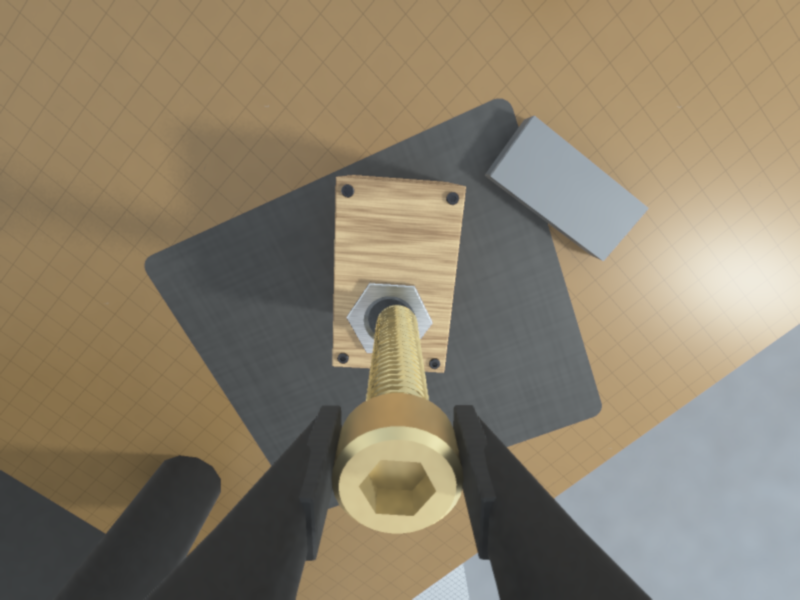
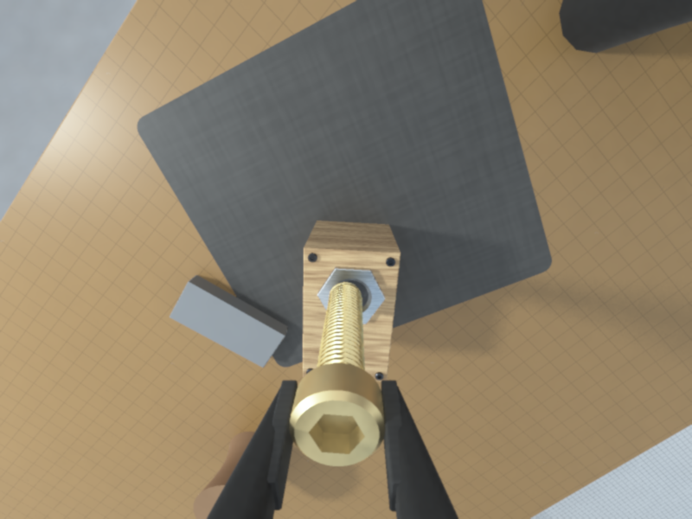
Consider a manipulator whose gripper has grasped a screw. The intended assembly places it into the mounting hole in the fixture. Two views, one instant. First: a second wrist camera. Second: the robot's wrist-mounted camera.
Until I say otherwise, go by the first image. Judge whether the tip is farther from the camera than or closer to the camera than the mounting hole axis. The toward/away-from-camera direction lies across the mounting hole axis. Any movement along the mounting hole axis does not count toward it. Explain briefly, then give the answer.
The first image: tip at (396, 323), mounting hole at (389, 321)
The second image: tip at (345, 296), mounting hole at (351, 297)
Let g be the gap along the axis, d the offset away from the first image's camera, and s the offset to the right in the first image
s ≈ 3.5 mm
In the first image it looks 1.2 mm out along the axis: 0.36 g + 0.93 d - 0.02 s = 1.2
In the second image it looks -0.4 mm out along the axis: 0.43 g - 0.9 d + 0.01 s = -0.4
Solving: g = 1.0 mm, d = 1.0 mm
=> Farther
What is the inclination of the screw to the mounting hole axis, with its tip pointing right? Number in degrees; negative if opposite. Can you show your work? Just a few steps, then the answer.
Tip at (396, 323)
50 mm back along its center line: (397, 376)
If it were straight, that would be at (397, 376)
The difference has a component of 0.0 px right
At about 2.82 px/mm, that's 0.0 / 2.82 = 0.0 mm
Its back end leans asin(0.0 / 50) = 0° that way
=> 0
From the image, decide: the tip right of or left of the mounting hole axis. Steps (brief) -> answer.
Tip at (396, 323), mounting hole at (389, 321)
Gap along the axis ≈ 1.1 mm
Pushed straight in, it lands at (396, 323)
Its miss has a component of 7.3 px right
Scale that way ≈ 2.09 px/mm
Offset = 7.3 / 2.09 = 3.5 mm
=> Right
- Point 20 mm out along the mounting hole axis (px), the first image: (388, 338)
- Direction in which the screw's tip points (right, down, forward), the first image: [-0.01, -0.31, 0.95]
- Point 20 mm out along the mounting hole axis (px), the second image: (350, 313)
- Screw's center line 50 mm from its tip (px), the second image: (342, 343)
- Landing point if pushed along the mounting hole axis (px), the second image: (345, 295)
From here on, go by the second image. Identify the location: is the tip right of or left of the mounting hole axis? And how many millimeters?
Left, 3.5 mm
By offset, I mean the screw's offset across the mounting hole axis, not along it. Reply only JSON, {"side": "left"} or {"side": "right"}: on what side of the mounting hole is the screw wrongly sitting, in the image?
{"side": "left"}
